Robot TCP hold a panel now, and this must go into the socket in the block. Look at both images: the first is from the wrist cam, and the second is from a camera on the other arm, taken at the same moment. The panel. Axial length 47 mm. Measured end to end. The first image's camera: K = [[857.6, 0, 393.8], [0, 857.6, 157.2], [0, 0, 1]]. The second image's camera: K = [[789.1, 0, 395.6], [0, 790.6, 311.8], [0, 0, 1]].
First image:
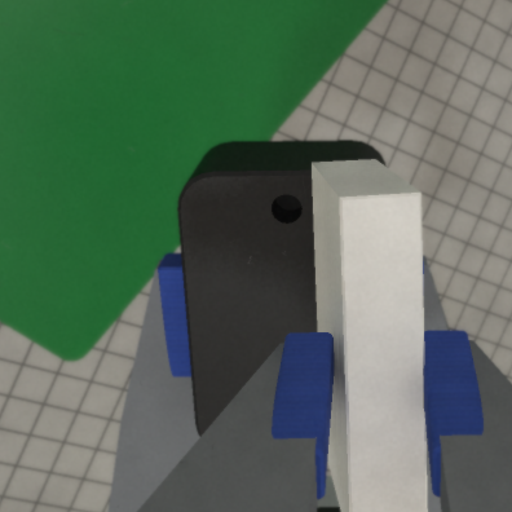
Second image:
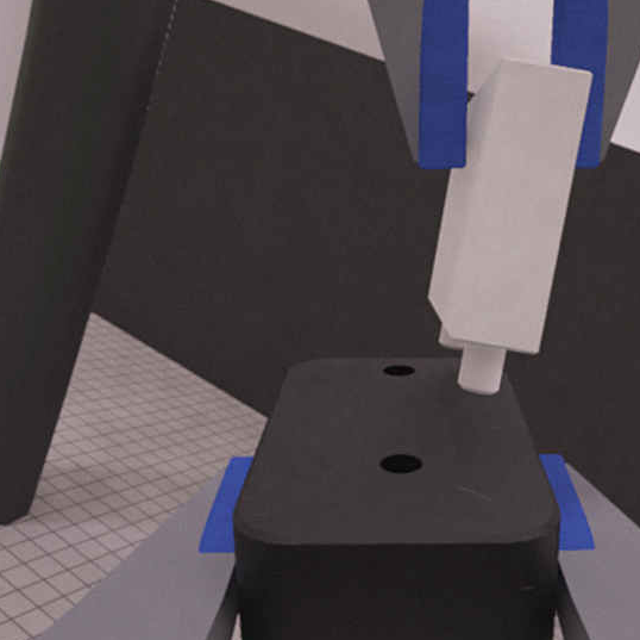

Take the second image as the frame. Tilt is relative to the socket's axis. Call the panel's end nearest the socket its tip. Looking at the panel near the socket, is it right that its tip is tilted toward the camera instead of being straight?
Yes
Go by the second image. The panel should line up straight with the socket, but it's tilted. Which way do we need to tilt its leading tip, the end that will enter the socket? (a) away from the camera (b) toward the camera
a
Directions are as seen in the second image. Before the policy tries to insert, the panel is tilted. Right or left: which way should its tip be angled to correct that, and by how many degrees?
Right, 10 degrees
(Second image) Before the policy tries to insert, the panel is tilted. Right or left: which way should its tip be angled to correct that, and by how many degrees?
Right, 10 degrees
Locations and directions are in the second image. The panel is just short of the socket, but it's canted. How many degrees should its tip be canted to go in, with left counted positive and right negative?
-10°
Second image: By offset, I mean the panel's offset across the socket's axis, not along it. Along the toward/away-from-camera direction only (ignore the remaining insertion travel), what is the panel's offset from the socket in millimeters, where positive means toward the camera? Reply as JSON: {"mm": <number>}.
{"mm": -5.2}
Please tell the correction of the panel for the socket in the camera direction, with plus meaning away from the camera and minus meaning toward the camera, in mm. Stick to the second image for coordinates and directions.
-5.2 mm
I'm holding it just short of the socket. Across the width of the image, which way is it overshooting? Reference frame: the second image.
To the right.
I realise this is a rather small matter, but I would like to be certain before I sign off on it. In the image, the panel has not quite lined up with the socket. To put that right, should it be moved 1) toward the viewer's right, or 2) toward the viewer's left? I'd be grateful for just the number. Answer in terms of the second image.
2
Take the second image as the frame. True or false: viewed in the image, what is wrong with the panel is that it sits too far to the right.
True
